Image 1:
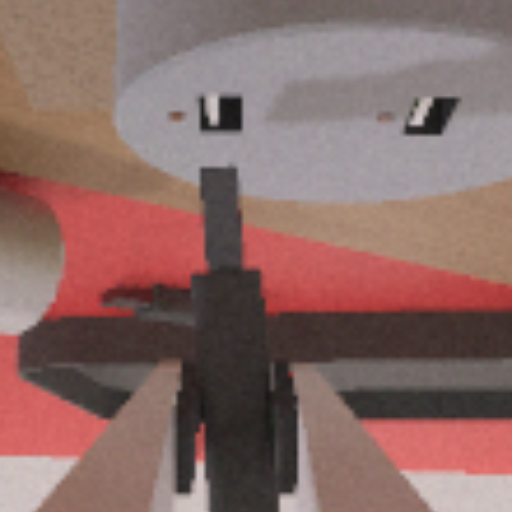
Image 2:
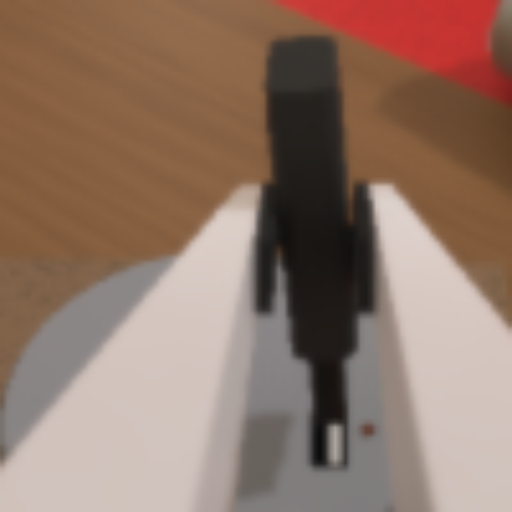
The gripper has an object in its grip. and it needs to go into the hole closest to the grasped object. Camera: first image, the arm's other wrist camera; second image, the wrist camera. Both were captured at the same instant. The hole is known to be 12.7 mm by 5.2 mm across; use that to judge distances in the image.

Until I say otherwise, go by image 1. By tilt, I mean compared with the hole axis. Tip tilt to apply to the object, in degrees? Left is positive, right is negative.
-5°

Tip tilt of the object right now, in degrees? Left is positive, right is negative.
+5°

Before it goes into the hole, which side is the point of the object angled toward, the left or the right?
It's angled toward the left.

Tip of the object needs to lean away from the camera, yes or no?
Yes

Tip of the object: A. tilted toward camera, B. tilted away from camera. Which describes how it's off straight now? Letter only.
A
